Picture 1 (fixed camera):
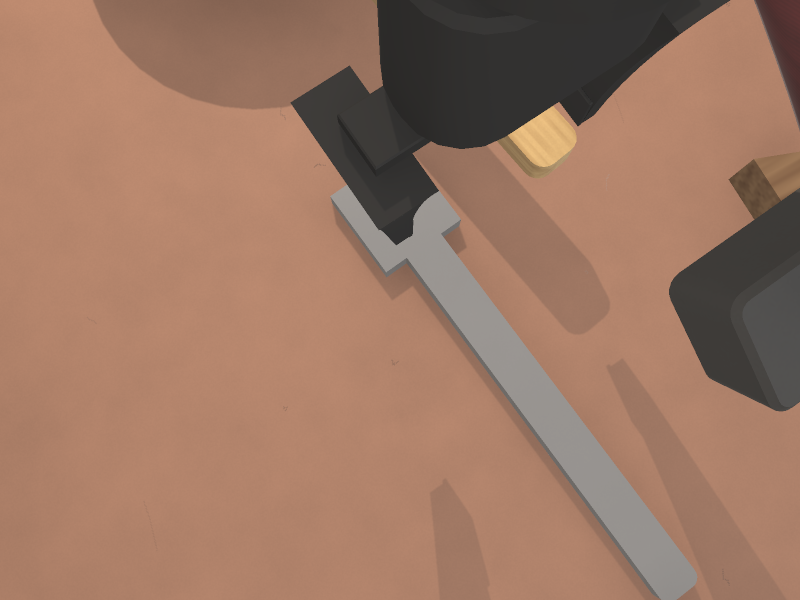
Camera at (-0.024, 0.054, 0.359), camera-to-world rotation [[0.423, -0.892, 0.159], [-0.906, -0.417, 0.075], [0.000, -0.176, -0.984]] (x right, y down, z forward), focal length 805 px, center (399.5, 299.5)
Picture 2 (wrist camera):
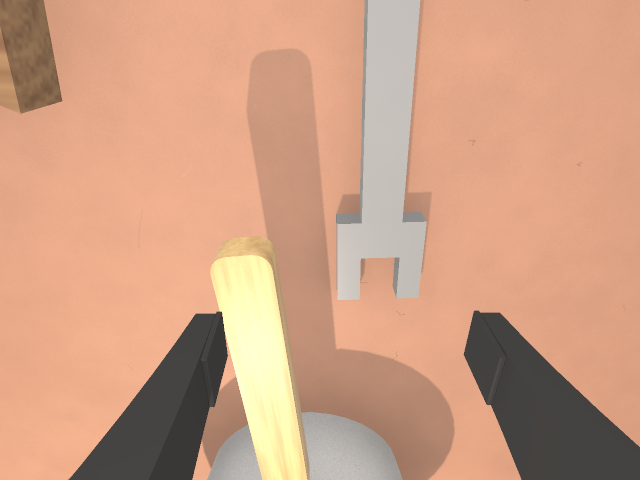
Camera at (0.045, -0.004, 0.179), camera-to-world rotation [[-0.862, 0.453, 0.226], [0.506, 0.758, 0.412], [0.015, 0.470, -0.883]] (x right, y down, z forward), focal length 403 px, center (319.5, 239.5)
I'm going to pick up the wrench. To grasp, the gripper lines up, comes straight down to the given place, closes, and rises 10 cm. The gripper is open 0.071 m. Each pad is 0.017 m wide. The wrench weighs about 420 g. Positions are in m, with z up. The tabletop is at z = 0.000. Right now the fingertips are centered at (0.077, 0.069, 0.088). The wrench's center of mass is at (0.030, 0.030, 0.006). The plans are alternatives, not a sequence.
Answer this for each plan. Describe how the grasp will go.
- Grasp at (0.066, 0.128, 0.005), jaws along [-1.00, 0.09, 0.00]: It swings in the fingers, since they grip too far from its center of mass.
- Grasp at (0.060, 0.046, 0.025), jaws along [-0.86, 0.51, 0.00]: The fingers miss it, and close on air.
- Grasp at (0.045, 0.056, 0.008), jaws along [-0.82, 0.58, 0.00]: It's held firmly, and lifts cleanly.
